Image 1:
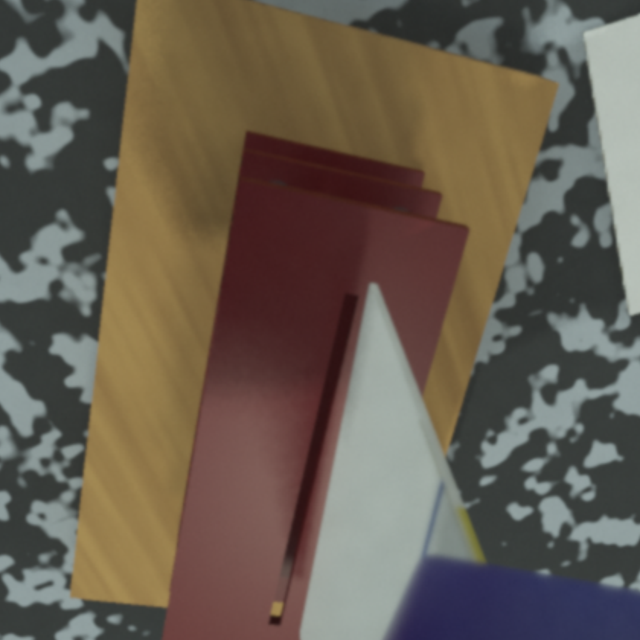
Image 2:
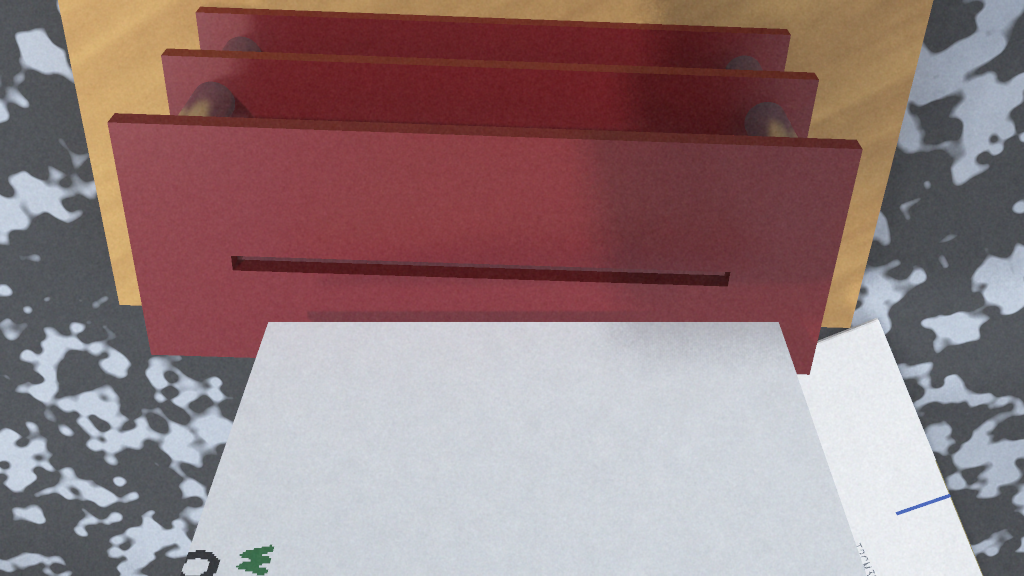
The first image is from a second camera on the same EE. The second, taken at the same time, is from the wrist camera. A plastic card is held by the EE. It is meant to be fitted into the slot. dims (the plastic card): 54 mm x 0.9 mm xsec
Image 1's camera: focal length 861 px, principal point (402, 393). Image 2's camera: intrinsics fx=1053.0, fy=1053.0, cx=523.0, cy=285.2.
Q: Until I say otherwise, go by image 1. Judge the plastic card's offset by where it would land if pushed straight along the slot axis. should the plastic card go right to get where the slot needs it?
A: no
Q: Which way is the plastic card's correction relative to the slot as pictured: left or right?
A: Left
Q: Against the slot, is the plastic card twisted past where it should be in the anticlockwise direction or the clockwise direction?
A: anticlockwise
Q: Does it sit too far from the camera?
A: No.
